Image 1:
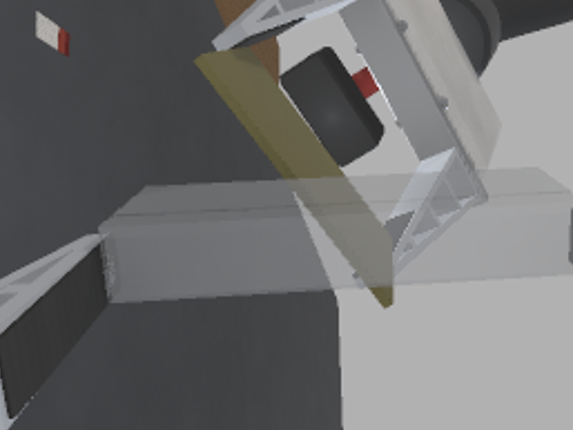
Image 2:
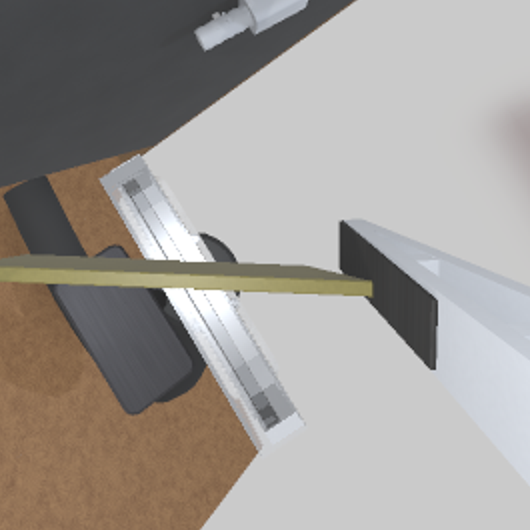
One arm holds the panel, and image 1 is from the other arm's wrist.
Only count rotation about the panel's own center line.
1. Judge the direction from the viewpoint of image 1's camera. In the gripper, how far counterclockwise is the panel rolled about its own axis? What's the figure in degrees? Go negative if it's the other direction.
6.8
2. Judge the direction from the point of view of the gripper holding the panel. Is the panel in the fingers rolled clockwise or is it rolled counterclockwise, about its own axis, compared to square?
clockwise
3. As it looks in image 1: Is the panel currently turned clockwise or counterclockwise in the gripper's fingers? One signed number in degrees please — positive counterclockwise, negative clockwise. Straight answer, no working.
6.8
